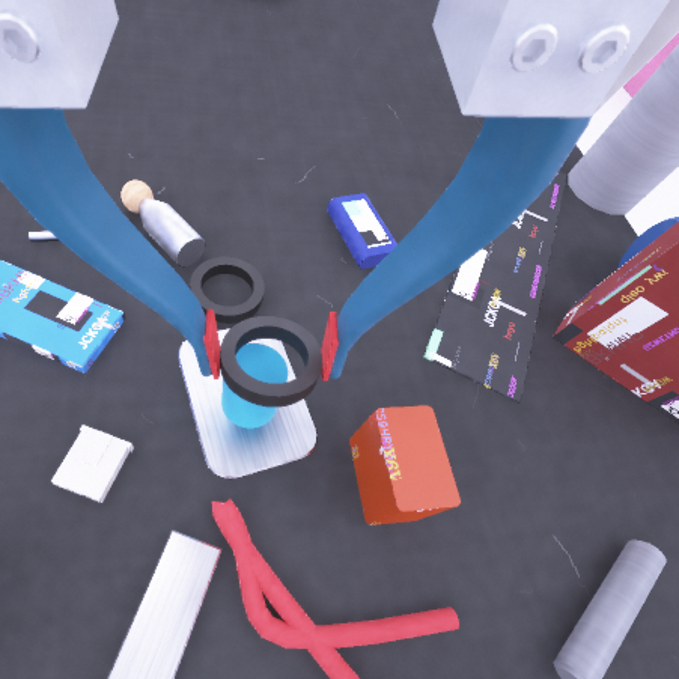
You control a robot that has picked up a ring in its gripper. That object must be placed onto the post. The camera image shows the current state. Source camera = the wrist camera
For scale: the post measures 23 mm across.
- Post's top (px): (256, 370)
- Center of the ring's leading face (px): (269, 365)
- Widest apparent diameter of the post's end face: 65 px
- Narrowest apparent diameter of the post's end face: 57 px
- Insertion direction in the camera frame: [-0.13, 0.46, 0.88]
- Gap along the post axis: 5 mm
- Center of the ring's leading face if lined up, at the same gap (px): (257, 363)
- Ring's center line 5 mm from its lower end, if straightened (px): (271, 358)
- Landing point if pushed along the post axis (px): (267, 372)
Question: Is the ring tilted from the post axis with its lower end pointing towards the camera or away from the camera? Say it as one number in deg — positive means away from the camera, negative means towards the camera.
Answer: -9
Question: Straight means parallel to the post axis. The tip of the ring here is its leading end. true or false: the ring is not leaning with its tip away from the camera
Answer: true
